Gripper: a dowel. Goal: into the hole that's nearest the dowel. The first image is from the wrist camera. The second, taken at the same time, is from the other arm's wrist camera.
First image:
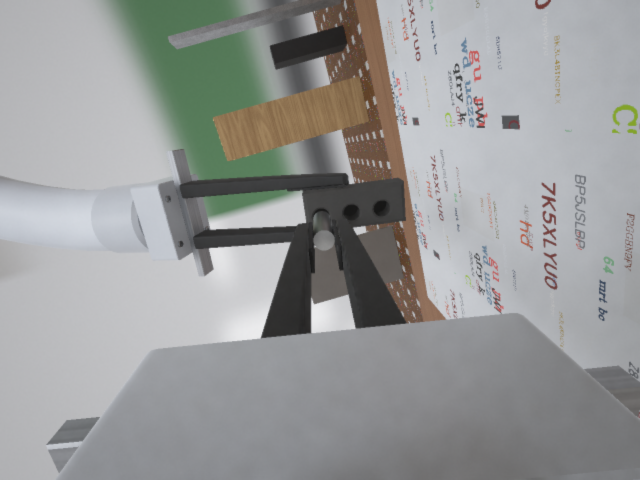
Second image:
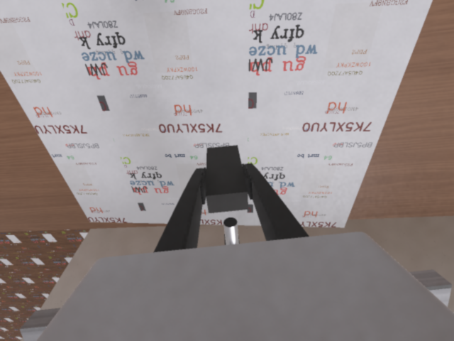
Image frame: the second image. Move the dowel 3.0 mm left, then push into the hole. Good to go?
Yes. It's already straight, so go ahead.
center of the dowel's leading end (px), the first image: (321, 219)
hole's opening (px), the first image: (321, 216)
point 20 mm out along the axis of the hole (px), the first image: (322, 225)
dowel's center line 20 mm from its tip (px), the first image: (322, 229)
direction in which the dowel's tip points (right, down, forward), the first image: [-0.02, -0.32, 0.95]
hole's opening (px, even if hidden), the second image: (224, 204)
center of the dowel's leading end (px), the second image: (230, 222)
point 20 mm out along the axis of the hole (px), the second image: (226, 224)
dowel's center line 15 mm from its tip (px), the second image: (231, 236)
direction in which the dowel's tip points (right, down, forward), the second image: [-0.08, -0.84, -0.54]
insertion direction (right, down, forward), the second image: [-0.08, -0.84, -0.54]
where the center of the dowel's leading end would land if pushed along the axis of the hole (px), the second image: (228, 203)
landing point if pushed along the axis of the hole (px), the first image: (321, 212)
